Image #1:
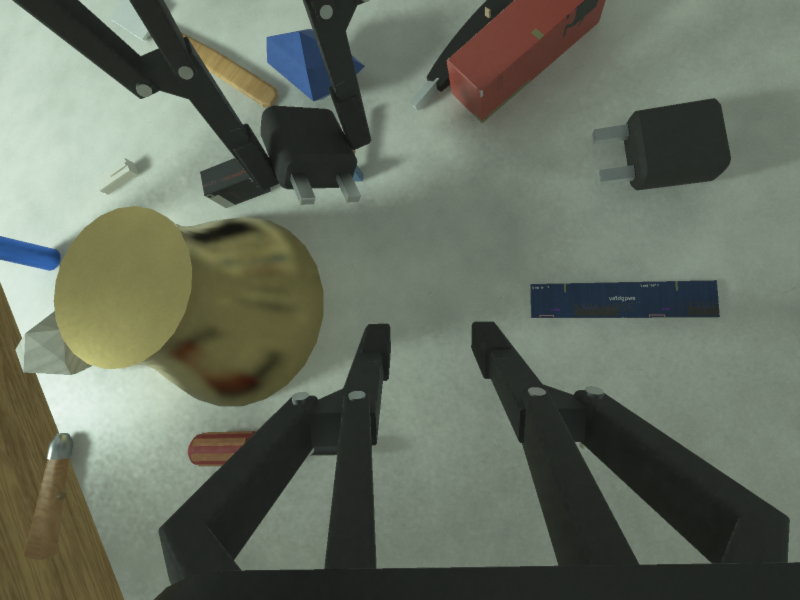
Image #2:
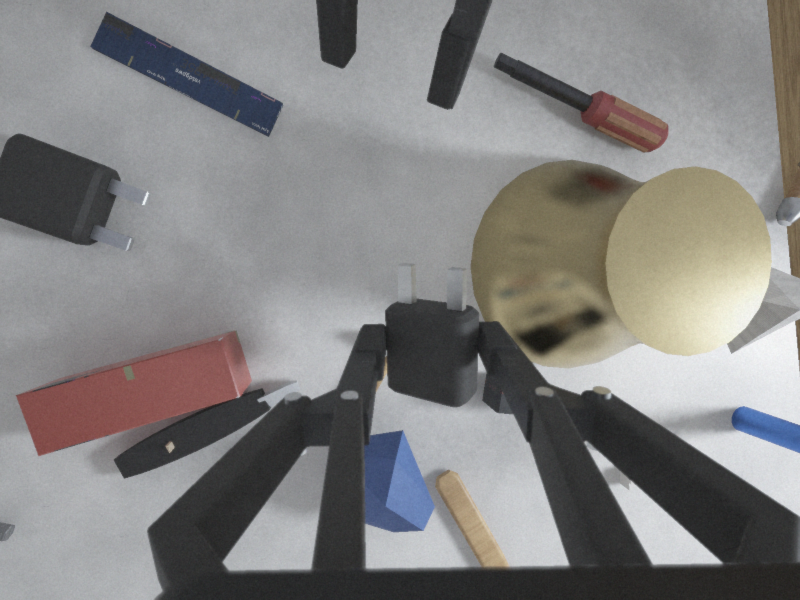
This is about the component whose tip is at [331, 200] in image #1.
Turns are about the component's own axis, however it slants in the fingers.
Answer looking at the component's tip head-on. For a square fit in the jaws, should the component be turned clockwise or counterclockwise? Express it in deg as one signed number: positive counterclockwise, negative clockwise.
30
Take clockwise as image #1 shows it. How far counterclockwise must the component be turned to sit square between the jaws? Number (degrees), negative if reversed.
30
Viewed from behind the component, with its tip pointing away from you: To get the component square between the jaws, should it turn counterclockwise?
No
